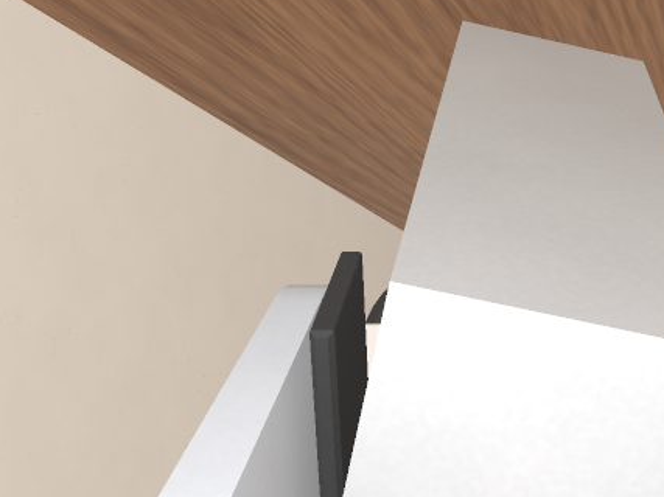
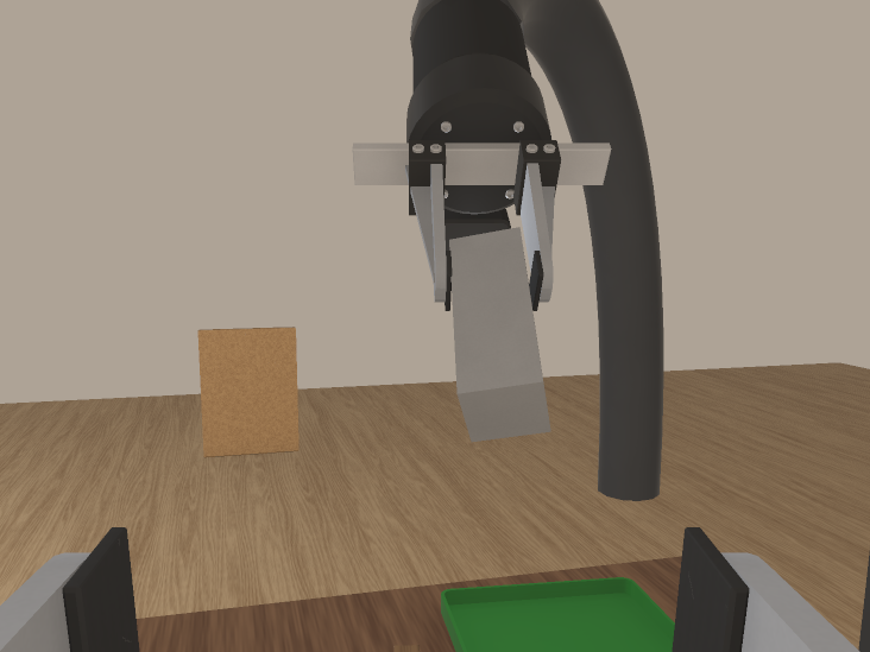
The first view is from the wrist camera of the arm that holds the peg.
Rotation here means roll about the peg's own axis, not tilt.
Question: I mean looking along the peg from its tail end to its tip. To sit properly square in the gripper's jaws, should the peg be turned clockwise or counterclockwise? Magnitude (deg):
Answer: 13 degrees counterclockwise
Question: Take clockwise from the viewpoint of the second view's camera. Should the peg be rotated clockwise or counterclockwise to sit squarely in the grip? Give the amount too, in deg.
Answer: 13 degrees clockwise
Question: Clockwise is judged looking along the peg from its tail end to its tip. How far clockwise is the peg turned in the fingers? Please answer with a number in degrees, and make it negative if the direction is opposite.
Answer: 13
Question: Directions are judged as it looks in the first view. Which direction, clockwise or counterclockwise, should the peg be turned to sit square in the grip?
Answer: Counterclockwise
